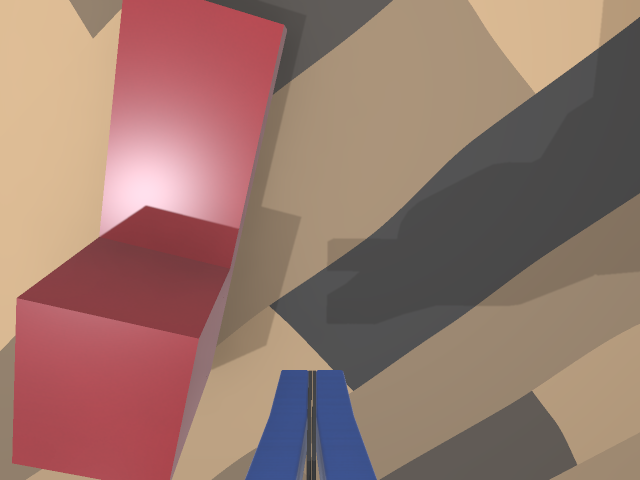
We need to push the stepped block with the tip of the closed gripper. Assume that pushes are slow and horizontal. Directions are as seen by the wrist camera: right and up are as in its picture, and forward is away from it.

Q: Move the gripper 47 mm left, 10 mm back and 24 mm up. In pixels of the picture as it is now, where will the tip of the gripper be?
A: (168, 324)

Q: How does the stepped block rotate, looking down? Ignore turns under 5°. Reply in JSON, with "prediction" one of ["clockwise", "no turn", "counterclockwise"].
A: {"prediction": "no turn"}

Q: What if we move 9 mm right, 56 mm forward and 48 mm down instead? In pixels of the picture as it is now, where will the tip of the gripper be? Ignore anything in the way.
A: (333, 446)

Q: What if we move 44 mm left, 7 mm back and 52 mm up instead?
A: (178, 238)

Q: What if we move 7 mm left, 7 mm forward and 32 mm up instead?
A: (292, 292)

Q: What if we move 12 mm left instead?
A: (277, 386)

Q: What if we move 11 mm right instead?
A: (342, 386)
